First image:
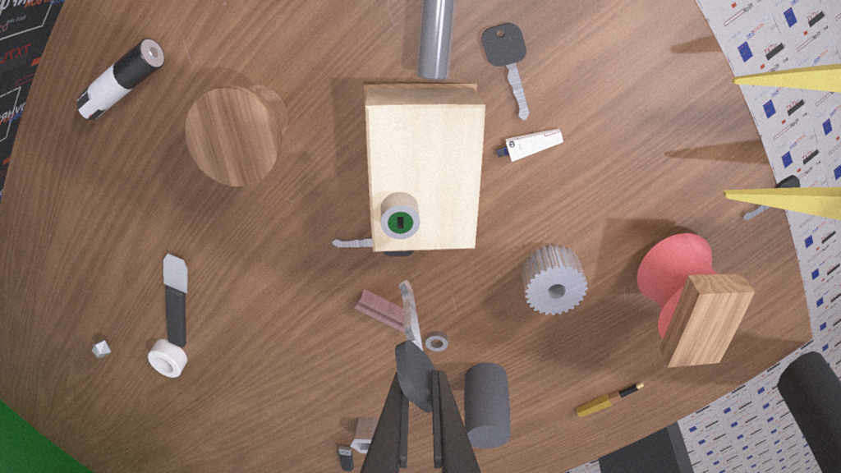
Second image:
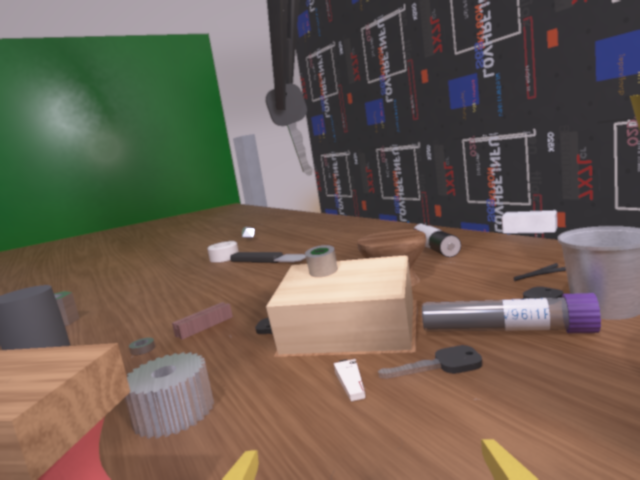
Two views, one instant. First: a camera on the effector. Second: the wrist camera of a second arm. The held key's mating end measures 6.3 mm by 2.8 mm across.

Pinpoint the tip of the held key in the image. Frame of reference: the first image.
(404, 282)
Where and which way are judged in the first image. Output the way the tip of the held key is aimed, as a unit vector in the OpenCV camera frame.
[-0.13, -0.63, 0.76]
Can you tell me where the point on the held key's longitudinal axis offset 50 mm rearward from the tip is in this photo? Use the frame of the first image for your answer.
(422, 397)
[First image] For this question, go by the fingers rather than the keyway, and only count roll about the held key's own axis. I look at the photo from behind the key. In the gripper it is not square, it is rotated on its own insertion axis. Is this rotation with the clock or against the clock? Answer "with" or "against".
against
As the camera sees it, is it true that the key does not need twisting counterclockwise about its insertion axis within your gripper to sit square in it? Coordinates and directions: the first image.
Yes
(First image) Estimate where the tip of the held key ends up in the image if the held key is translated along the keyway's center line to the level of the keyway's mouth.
(400, 216)
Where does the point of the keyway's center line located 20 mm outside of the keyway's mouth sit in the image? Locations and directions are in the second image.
(313, 221)
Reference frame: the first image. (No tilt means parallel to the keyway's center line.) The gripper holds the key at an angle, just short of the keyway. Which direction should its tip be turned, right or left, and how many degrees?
Right, 3 degrees
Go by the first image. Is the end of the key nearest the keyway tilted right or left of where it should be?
left
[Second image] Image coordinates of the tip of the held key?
(309, 174)
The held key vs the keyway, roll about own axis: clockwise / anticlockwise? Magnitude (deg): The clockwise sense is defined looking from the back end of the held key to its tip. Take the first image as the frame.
Anticlockwise, 31°
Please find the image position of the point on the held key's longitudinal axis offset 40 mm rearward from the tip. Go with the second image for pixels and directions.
(287, 108)
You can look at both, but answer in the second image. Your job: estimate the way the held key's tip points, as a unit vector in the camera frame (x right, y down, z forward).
[0.31, 0.88, 0.36]
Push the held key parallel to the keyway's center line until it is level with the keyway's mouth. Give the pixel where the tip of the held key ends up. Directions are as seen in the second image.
(324, 250)
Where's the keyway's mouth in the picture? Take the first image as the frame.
(400, 222)
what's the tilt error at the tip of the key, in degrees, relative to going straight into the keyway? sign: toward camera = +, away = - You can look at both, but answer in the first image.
+7°
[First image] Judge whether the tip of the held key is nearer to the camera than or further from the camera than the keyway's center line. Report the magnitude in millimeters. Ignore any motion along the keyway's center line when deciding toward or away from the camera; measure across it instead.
Nearer, 3.3 mm
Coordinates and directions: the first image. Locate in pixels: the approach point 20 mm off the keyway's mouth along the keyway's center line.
(402, 246)
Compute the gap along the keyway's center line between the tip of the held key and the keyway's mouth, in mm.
49.4 mm
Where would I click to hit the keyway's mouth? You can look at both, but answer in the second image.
(319, 251)
